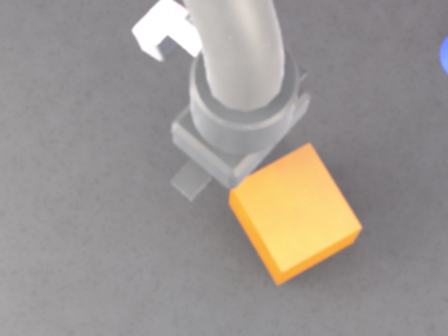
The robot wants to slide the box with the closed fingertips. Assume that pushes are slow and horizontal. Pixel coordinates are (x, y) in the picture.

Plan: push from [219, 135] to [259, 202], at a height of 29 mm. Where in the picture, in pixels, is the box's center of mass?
[293, 215]

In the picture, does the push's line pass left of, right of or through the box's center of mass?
Left of it

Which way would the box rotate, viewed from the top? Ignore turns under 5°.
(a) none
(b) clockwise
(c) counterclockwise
c
